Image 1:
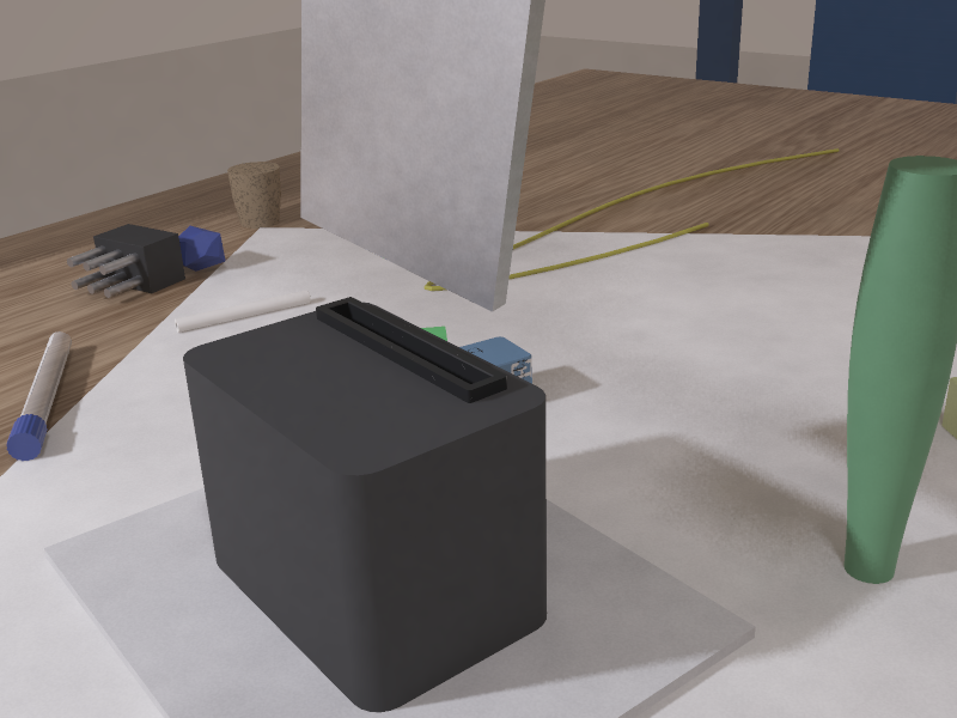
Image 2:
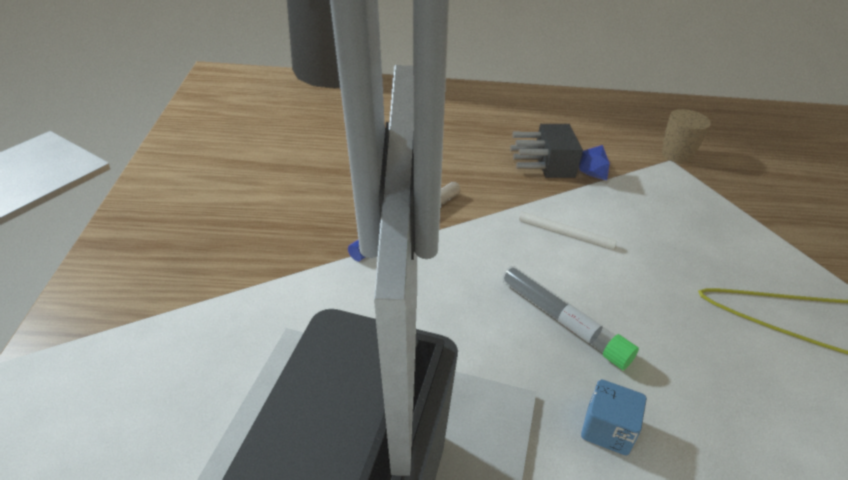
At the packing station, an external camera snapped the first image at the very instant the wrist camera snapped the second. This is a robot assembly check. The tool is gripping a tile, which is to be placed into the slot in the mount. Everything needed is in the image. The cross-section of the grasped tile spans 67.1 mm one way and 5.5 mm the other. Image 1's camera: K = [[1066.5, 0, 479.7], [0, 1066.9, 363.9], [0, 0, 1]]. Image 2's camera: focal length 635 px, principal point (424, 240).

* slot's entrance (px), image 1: (403, 338)
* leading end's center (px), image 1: (398, 259)
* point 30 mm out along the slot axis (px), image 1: (396, 233)
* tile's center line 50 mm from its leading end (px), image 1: (409, 75)
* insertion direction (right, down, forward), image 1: [0.03, 0.90, 0.42]
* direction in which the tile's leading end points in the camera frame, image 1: [-0.10, 0.82, 0.56]
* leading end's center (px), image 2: (405, 371)
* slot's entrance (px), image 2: (402, 412)
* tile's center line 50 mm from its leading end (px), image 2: (403, 287)
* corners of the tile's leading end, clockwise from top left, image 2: (402, 286), (417, 286), (410, 475), (391, 475)
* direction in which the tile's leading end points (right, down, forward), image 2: [-0.01, 0.62, 0.79]
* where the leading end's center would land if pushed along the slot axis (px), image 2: (402, 412)
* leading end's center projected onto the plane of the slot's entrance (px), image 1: (403, 338)

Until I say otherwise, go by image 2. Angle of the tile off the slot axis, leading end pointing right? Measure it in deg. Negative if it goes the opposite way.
2.7

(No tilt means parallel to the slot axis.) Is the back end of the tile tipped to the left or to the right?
left

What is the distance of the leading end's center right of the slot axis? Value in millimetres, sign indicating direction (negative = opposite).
0

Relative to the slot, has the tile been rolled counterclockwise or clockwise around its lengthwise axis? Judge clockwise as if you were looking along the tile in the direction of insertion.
counterclockwise

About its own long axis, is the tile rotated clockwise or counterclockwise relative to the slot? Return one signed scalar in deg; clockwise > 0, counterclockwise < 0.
-14.0

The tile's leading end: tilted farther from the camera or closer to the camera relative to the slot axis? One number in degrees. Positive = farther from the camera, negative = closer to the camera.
11.6

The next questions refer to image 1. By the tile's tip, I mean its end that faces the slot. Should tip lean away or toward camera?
toward

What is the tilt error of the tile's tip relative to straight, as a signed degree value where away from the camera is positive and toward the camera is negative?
+10.0°
